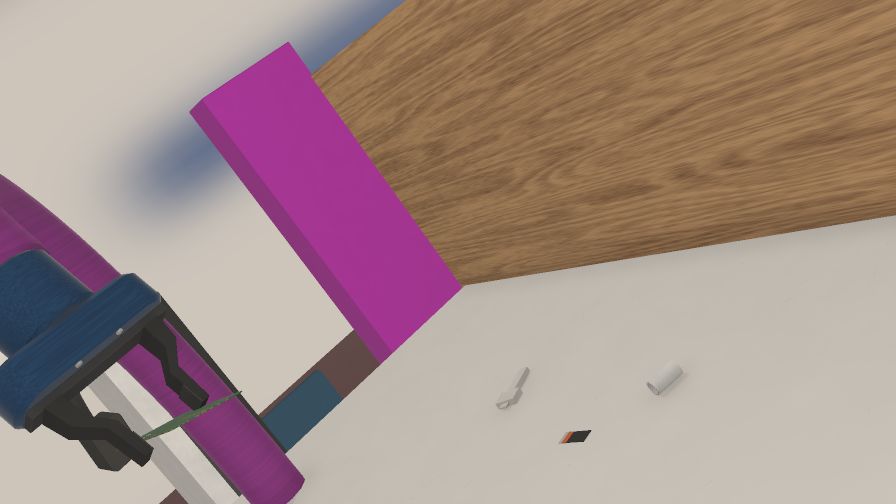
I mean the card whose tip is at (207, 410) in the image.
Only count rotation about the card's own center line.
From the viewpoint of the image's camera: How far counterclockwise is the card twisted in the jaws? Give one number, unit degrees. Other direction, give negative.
-15
